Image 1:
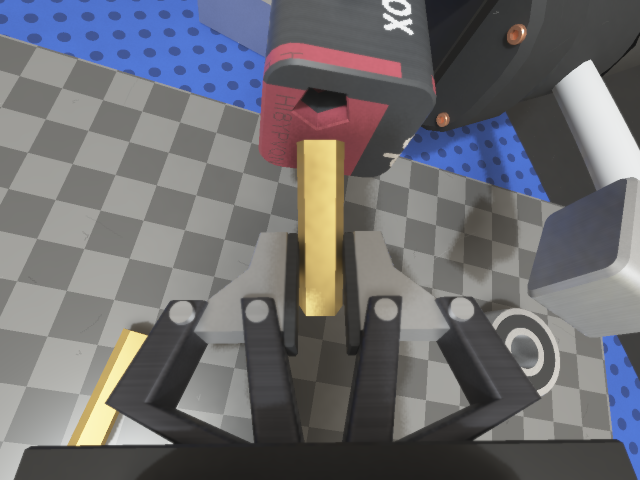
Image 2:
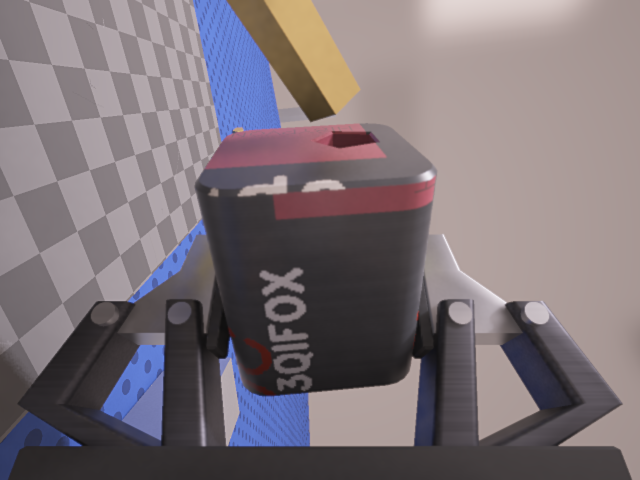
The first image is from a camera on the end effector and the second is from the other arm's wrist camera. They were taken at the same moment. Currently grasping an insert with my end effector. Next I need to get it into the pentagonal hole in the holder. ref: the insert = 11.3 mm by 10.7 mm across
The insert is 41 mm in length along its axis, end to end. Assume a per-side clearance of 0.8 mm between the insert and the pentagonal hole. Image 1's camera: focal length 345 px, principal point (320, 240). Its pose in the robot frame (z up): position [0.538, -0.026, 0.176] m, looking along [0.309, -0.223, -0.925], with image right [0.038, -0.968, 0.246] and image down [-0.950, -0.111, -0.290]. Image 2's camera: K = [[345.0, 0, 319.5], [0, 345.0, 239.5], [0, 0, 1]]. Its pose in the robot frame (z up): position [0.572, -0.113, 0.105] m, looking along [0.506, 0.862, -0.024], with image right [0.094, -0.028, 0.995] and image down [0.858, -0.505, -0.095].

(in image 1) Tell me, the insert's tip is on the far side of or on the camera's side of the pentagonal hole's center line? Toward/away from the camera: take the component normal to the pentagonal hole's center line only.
Far side

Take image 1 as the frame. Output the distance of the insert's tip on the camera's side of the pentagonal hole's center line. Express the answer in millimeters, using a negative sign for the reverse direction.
-2.4

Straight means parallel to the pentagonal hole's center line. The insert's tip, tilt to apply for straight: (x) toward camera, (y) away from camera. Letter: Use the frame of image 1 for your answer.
y

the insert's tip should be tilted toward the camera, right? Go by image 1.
no
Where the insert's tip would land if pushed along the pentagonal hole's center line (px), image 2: (334, 139)
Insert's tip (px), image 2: (334, 103)
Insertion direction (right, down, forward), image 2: [0.04, 0.86, 0.51]
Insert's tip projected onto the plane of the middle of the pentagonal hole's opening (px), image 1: (321, 117)

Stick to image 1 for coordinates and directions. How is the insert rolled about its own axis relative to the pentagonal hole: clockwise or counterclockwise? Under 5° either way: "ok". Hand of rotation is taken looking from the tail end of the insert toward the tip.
Counterclockwise
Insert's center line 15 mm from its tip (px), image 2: (288, 28)
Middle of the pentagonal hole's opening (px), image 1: (322, 110)
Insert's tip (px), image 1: (320, 141)
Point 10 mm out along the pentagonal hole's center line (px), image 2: (346, 85)
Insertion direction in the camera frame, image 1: [0.03, -0.93, 0.36]
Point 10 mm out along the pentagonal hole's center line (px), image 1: (321, 146)
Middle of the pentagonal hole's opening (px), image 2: (346, 138)
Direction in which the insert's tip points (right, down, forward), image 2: [0.55, 0.62, 0.56]
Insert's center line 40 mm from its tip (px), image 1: (320, 304)

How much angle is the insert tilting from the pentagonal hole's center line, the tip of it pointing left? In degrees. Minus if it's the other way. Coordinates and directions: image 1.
2
